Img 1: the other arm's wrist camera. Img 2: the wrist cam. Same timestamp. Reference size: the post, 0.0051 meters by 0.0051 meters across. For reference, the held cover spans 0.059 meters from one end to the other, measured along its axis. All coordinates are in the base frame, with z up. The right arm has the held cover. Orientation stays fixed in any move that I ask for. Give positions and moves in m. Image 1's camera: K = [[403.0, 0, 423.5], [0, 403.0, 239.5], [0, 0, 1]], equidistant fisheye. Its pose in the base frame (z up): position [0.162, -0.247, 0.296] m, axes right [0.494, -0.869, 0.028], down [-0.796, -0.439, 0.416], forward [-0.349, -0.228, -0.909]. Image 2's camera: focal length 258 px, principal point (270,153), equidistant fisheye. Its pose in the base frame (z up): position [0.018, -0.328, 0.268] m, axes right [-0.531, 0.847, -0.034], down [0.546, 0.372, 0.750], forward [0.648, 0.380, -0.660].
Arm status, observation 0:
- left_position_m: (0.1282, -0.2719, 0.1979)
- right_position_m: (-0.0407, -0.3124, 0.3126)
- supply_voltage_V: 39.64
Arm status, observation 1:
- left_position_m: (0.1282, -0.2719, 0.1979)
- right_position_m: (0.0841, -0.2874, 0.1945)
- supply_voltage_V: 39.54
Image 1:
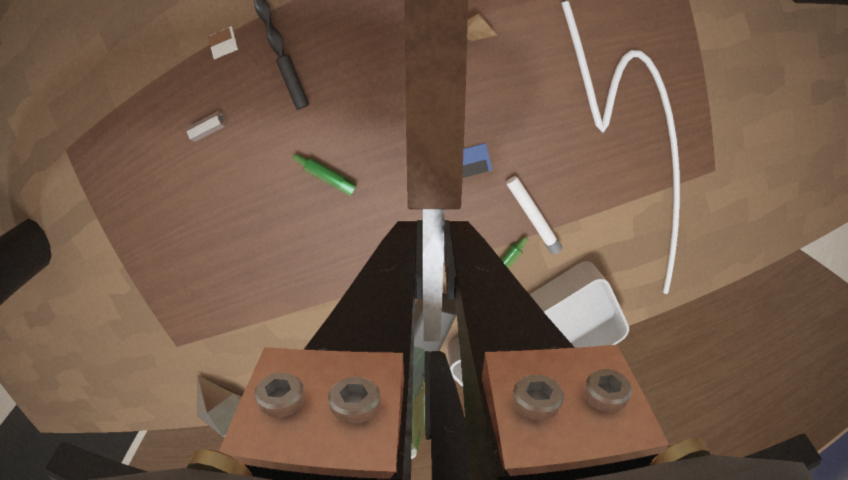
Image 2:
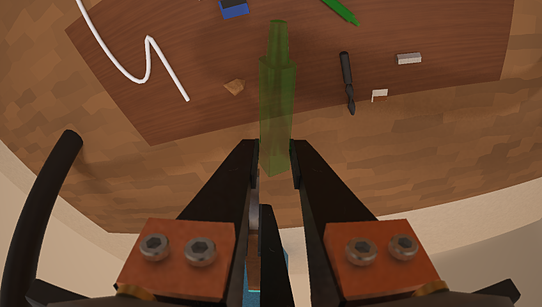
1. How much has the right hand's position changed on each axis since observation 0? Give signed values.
(0.1248, 0.0250, -0.1181)
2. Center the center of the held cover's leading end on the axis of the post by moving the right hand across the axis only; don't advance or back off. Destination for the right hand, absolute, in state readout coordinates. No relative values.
(0.0885, -0.2948, 0.1929)
